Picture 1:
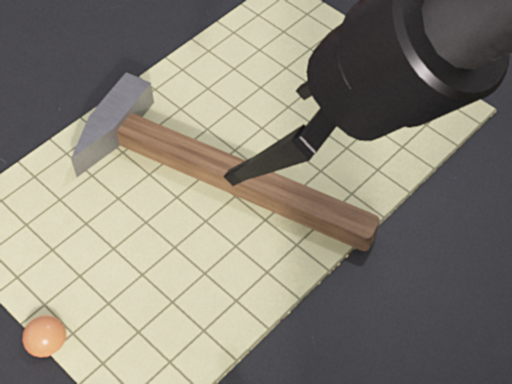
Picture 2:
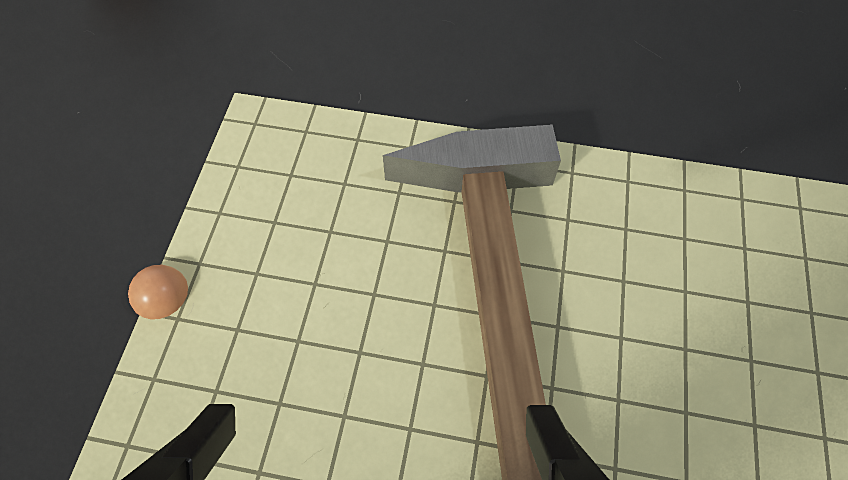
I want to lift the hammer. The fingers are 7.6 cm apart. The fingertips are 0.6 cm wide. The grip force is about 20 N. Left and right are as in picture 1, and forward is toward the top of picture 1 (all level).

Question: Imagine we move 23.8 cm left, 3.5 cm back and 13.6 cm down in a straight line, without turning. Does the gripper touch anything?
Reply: No.
